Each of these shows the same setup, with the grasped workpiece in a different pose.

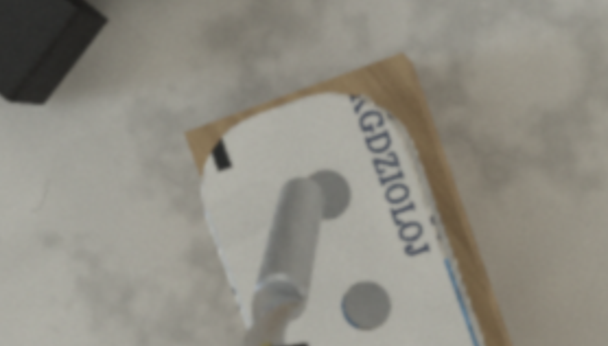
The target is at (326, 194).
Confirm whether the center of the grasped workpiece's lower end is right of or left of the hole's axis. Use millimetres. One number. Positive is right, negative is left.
-2
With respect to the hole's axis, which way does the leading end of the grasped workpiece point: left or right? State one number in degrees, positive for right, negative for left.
-2
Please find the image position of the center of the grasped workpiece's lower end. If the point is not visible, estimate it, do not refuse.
(301, 197)
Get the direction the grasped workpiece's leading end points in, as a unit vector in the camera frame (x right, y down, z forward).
[0.00, -0.42, 0.91]
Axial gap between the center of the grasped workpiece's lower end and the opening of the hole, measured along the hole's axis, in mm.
Unclear when looking along the axis: probably 0 to 18 mm. A look from the side would settle it.

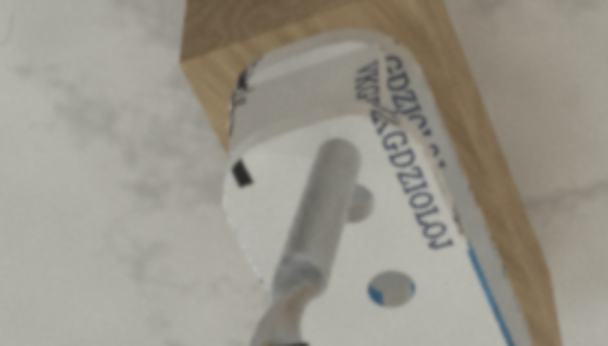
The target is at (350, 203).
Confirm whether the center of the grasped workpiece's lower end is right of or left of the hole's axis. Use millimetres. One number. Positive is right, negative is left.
-1
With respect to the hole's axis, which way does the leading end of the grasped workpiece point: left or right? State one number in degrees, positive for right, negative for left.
+7
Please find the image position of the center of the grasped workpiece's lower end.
(339, 158)
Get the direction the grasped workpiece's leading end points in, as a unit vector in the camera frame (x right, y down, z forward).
[0.07, -0.50, 0.86]
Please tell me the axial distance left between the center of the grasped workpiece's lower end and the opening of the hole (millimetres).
5

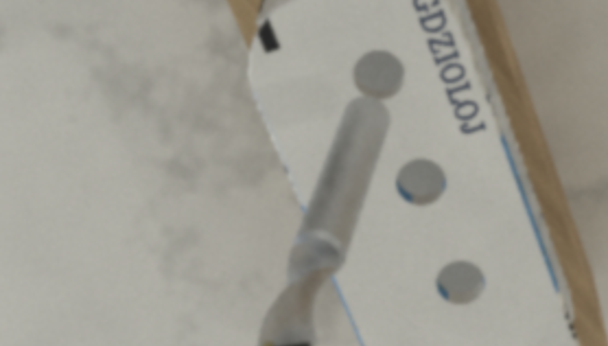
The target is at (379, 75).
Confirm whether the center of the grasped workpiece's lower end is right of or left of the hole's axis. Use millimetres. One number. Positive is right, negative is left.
-1
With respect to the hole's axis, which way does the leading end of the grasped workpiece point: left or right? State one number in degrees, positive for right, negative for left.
+7
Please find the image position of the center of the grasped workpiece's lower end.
(367, 115)
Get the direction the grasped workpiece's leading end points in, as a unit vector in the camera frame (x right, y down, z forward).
[0.13, -0.57, 0.81]
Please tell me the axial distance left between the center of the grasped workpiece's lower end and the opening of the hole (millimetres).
9

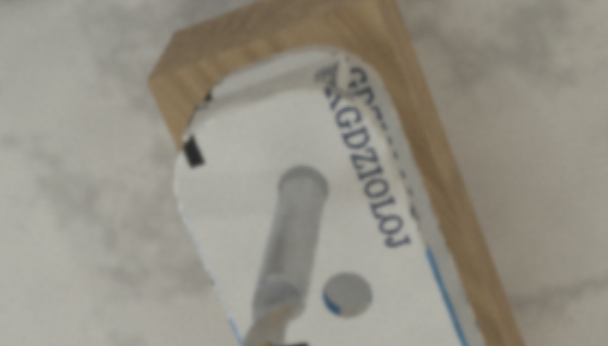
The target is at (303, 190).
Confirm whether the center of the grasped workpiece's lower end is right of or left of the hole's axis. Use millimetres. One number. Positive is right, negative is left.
0
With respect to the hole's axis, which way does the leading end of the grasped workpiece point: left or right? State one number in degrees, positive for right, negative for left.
0
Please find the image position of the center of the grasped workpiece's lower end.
(301, 197)
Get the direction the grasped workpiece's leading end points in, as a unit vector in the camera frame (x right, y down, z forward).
[0.00, -0.42, 0.91]
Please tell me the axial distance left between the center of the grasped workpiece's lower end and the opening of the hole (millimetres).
3

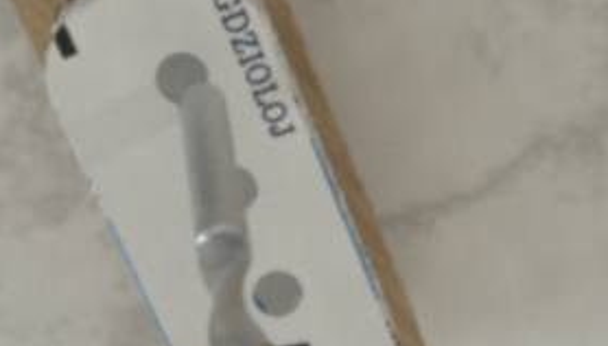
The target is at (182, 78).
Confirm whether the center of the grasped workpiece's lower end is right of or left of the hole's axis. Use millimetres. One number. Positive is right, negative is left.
+2
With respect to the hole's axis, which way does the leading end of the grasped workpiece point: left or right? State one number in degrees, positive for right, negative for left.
-3
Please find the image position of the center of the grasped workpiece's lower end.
(202, 102)
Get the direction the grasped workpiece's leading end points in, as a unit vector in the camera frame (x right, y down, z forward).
[-0.18, -0.59, 0.78]
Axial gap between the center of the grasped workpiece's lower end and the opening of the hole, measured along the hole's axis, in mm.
Unclear when looking along the axis: probably 0 to 14 mm. A look from the side would settle it.

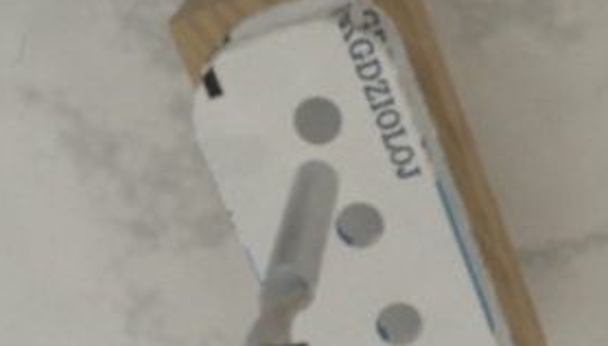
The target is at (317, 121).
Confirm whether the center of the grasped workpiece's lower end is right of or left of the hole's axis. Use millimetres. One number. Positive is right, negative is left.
+2
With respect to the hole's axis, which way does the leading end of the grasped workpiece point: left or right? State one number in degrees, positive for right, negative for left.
0
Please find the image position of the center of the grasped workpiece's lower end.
(316, 180)
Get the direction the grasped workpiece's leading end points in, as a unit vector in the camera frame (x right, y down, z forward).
[0.03, -0.46, 0.89]
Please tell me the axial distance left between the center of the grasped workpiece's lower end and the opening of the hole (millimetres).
15

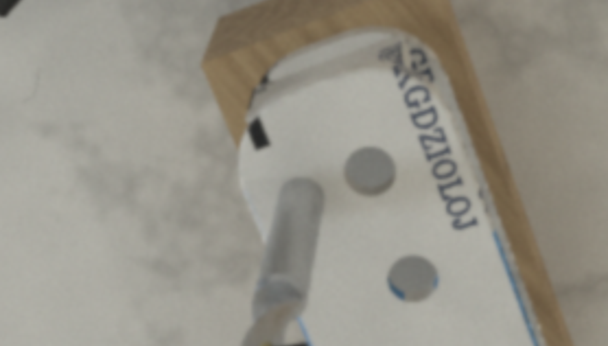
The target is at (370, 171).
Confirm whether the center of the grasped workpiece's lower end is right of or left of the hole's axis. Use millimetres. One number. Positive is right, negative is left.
-8
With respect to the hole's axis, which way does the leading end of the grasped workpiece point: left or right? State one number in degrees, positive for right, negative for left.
+2
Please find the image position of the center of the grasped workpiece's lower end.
(301, 197)
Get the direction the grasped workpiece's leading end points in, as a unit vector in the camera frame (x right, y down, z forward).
[0.00, -0.42, 0.91]
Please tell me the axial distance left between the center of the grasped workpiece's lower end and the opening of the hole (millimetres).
0

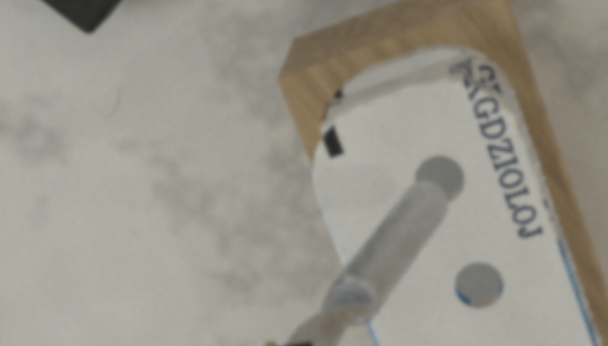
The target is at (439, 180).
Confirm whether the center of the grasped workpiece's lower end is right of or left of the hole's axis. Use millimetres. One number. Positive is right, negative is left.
-2
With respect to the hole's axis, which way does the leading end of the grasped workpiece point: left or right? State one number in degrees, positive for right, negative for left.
+13
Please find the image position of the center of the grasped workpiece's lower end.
(426, 201)
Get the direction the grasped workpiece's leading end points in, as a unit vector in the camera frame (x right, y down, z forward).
[0.24, -0.41, 0.88]
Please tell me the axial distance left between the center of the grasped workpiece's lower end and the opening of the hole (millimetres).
9
